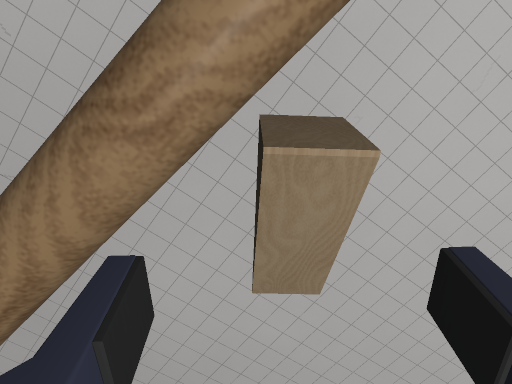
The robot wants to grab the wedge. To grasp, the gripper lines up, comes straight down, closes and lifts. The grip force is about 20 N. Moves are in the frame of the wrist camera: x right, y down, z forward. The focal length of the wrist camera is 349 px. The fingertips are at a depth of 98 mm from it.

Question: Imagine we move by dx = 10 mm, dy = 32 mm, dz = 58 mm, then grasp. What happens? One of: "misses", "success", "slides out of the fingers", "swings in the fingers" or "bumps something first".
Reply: misses

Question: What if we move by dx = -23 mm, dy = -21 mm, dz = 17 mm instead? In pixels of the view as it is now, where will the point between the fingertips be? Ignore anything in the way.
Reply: [215, 206]

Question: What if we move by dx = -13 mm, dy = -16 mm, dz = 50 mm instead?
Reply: [247, 213]

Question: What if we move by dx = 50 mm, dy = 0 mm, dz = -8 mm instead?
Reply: [491, 290]
